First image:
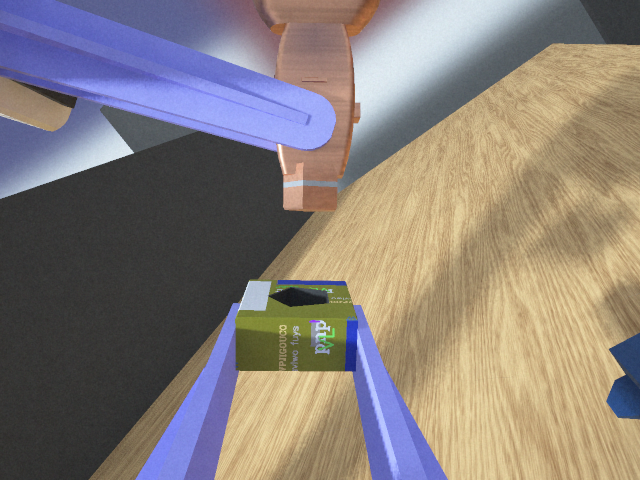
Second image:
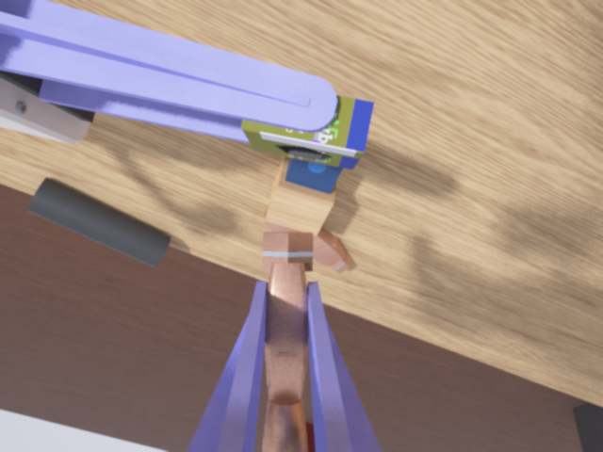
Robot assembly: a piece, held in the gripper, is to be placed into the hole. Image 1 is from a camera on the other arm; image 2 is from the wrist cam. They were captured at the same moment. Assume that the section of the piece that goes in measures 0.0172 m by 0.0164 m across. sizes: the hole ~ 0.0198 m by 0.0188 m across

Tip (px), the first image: [312, 210]
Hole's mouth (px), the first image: [300, 296]
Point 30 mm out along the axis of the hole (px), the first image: [303, 202]
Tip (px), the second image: [288, 231]
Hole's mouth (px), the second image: [303, 152]
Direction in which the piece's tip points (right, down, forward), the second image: [0.01, -1.00, 0.03]
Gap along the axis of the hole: 27.7 mm
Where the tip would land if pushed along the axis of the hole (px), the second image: [303, 154]
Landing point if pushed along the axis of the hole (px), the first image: [310, 296]
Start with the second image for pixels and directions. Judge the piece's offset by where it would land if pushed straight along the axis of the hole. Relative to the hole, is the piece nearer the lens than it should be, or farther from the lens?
Farther
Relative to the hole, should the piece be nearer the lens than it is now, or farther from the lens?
Nearer
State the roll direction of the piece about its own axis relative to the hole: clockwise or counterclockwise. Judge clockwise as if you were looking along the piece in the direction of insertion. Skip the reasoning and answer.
Clockwise
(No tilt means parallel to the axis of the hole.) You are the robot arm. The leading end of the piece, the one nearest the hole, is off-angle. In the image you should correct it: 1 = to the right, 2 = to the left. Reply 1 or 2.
1
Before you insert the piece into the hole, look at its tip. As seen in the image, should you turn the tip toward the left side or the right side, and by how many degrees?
The right side, 10.5 degrees
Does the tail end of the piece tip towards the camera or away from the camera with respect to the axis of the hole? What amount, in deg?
Towards, 0.7°
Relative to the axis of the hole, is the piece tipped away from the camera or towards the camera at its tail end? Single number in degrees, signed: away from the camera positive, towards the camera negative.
-0.7
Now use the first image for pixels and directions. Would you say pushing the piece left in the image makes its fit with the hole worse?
No
